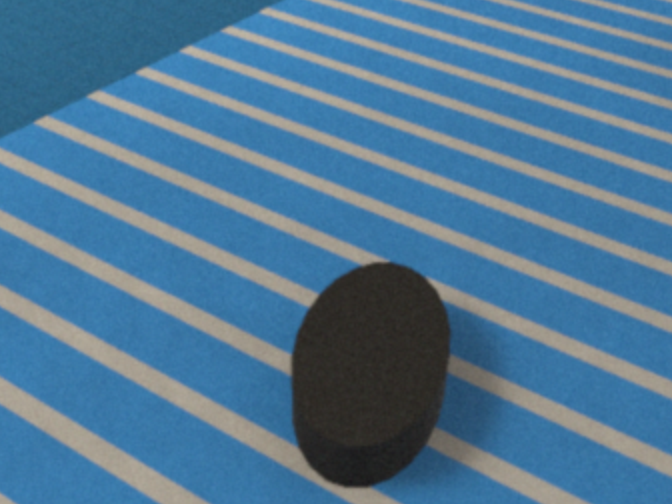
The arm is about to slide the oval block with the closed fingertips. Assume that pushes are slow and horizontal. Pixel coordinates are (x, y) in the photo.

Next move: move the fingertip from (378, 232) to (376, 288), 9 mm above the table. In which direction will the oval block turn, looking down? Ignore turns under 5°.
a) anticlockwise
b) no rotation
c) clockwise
b
